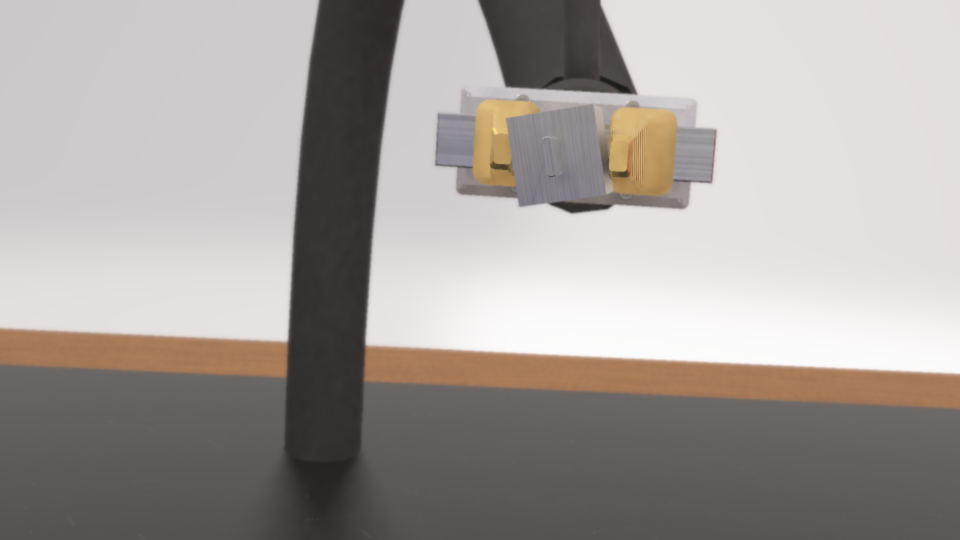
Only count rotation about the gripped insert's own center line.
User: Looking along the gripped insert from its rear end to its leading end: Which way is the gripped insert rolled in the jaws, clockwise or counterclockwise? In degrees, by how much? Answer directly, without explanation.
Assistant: clockwise, 12 deg
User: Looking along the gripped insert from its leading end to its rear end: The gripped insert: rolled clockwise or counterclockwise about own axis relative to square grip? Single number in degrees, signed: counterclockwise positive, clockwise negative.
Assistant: +12
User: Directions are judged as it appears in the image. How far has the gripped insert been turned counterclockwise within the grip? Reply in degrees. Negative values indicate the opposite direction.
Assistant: +12
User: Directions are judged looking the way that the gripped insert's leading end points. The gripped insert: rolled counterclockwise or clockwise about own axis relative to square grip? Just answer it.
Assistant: clockwise
